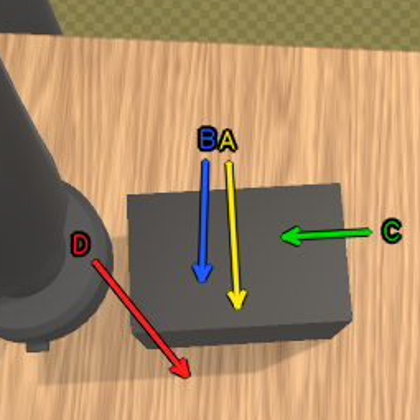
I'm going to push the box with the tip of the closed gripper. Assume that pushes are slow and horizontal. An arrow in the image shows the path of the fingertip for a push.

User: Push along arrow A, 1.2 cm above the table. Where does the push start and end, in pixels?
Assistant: From (229, 163) to (237, 306)

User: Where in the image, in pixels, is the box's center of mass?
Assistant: (236, 272)

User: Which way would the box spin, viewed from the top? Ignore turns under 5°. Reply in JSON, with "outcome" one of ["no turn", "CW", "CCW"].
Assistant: {"outcome": "no turn"}
